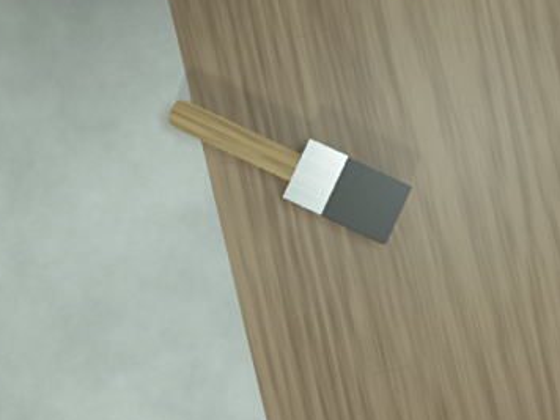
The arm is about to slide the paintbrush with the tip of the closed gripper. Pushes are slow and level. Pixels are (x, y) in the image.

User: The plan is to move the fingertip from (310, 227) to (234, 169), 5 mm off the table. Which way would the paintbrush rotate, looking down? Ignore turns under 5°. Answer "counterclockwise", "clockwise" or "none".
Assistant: none
